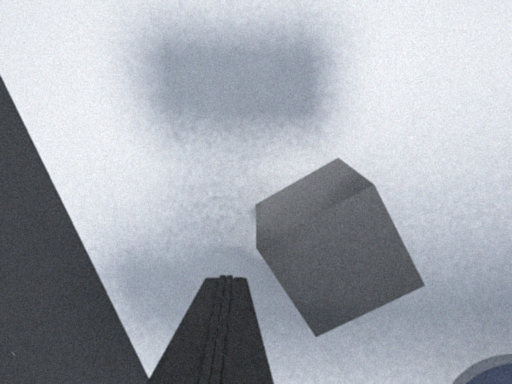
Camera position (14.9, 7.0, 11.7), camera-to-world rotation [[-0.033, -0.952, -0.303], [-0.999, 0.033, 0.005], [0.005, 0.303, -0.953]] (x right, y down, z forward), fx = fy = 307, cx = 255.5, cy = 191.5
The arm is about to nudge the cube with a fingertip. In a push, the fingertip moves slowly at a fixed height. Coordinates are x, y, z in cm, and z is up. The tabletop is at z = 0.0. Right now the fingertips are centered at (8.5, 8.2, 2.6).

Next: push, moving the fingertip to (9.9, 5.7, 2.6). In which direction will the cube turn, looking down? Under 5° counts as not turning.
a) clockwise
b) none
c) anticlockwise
a

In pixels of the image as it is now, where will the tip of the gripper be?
(297, 249)

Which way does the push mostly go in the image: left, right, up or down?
right

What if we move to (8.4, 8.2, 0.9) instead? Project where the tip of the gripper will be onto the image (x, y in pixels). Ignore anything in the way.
(230, 263)

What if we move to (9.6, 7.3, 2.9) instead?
(250, 265)

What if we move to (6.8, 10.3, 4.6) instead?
(154, 378)

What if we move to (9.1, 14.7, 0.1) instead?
(76, 245)

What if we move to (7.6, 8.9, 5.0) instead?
(194, 370)
